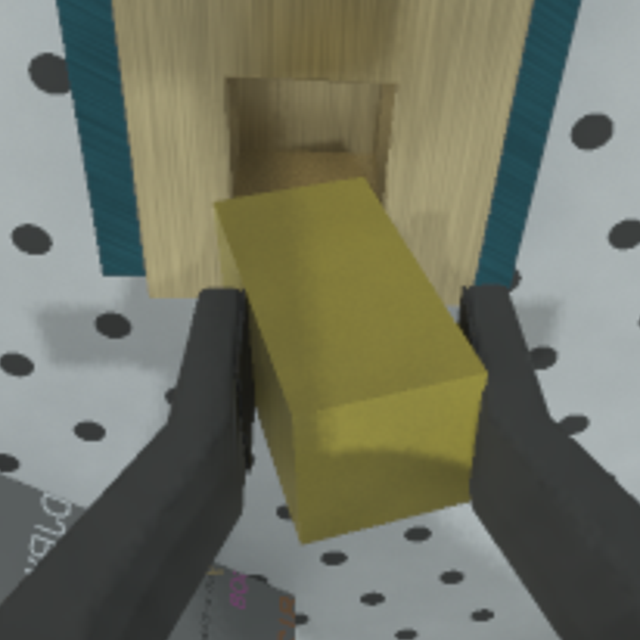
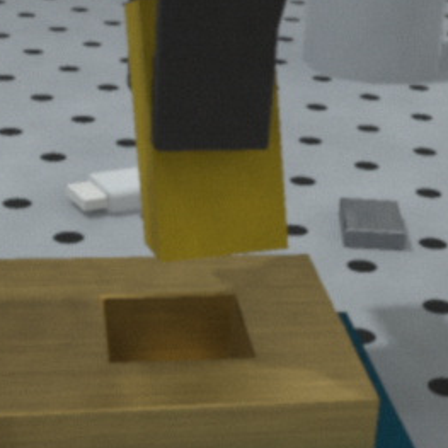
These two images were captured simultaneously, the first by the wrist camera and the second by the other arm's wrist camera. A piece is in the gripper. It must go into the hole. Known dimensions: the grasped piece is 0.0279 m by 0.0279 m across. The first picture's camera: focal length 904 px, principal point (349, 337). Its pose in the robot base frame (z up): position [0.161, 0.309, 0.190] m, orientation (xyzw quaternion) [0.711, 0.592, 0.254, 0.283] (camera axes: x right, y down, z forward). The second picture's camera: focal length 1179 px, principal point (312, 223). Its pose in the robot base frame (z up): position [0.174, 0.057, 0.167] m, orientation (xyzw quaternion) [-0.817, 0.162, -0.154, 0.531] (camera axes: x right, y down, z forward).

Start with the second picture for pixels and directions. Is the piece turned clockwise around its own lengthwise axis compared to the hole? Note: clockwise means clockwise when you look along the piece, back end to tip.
no
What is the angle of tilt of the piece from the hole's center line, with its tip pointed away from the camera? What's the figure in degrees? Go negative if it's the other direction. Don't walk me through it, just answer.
-14.9
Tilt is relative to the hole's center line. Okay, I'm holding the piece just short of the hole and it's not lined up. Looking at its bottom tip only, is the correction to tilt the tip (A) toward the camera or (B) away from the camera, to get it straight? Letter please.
B
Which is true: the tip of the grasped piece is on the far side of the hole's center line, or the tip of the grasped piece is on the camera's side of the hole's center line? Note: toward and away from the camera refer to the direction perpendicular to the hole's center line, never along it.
camera's side
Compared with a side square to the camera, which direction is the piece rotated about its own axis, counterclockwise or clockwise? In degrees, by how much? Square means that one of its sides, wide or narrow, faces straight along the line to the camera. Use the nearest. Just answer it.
counterclockwise, 9.8 degrees
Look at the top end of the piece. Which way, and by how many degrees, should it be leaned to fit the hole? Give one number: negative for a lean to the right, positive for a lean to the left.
-7.0°
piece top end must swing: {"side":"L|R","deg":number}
{"side":"R","deg":7.0}
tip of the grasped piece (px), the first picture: (293, 252)
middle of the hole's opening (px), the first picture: (309, 154)
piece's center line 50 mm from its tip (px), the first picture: (378, 437)
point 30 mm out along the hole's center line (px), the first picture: (308, 249)
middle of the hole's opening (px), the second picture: (174, 325)
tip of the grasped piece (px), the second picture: (213, 246)
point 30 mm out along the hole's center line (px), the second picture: (179, 206)
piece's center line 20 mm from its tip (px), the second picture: (207, 158)
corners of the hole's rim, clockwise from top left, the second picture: (102, 295), (232, 293), (252, 356), (109, 361)
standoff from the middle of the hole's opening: 21.4 mm
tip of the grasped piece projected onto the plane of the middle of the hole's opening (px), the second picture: (209, 329)
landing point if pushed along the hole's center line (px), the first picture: (295, 186)
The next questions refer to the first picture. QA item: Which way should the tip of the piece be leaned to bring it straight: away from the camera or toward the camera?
The tip should be leaned 5.0° toward the camera.
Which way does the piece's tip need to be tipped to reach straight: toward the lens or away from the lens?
Toward the lens, by 5.0°.
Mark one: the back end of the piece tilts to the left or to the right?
right
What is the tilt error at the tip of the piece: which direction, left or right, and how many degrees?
Left, 15.7°
